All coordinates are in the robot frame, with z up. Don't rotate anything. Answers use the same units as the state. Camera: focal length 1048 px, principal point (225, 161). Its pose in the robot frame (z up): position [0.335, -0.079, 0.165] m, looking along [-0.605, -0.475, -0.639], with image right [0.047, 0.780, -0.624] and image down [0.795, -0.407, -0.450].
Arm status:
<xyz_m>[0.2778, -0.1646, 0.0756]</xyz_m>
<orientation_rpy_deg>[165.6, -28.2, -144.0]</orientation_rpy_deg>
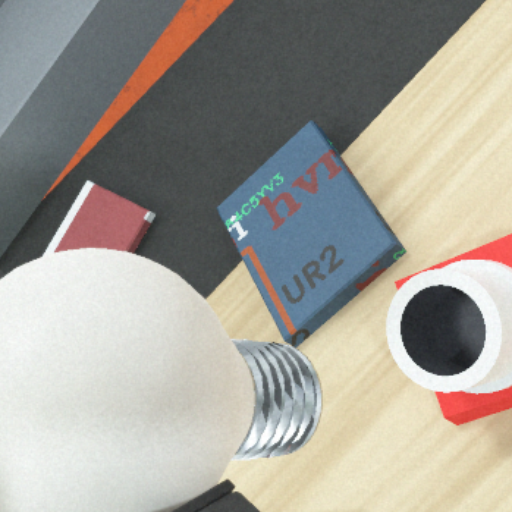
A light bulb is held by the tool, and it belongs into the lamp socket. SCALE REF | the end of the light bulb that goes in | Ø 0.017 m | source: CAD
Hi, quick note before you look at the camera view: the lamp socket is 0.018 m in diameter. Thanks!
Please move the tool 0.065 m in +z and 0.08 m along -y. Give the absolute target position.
[0.2778, -0.2446, 0.1406]
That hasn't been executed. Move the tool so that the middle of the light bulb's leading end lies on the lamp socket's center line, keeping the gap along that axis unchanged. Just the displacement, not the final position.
[-0.0058, 0.0036, 0.0026]
